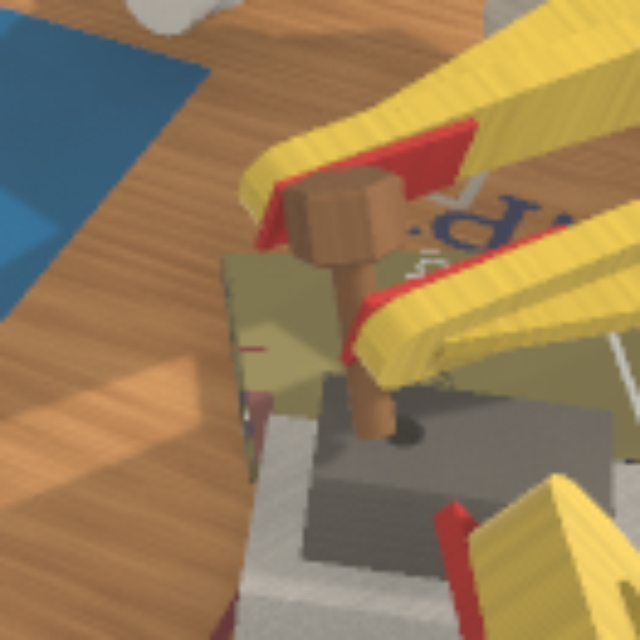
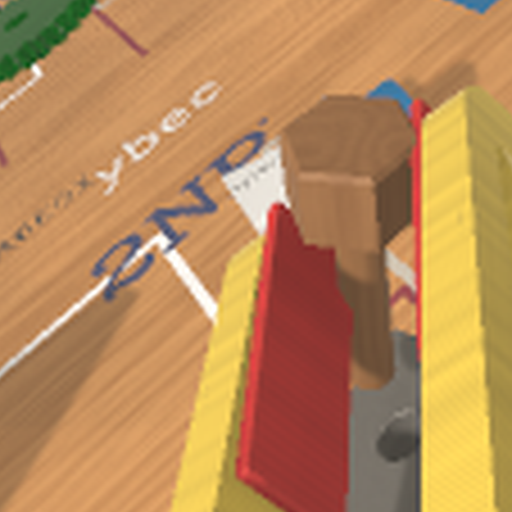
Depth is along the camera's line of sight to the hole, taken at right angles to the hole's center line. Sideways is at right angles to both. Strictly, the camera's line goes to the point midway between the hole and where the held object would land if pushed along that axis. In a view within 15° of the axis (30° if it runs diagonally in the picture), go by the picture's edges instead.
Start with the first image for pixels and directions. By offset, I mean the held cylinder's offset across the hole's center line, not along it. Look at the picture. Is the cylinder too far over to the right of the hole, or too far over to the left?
left
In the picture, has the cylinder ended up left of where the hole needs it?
Yes
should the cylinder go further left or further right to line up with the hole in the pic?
further right
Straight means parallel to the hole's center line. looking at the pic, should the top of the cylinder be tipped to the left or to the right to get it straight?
right
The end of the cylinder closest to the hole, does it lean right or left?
It leans right.
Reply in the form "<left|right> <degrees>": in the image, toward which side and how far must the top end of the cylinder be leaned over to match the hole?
right 15.3
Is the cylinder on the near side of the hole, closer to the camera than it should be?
Yes
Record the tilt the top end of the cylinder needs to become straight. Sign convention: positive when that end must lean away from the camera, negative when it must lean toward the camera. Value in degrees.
-20.9°
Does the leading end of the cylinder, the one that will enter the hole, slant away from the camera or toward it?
toward
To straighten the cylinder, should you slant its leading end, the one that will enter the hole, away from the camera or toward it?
away
